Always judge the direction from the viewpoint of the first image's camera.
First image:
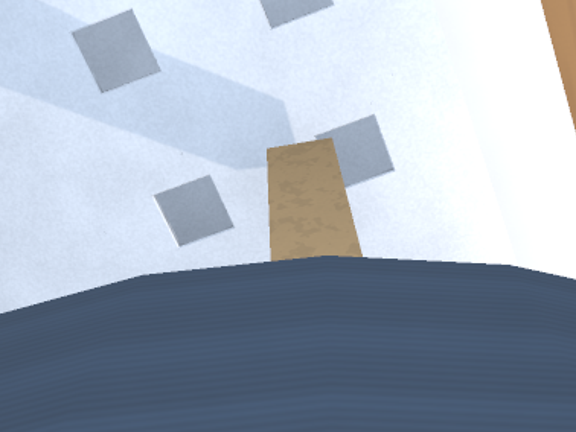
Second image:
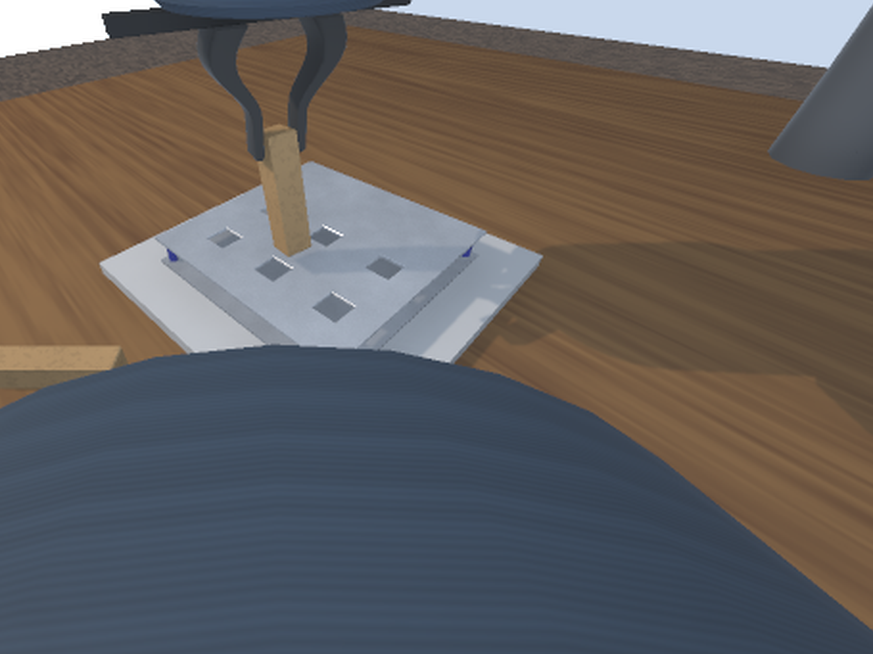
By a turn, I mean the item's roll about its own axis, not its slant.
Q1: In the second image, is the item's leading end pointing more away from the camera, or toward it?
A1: away
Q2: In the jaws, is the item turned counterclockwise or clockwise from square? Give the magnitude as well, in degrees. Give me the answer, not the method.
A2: 7° counterclockwise
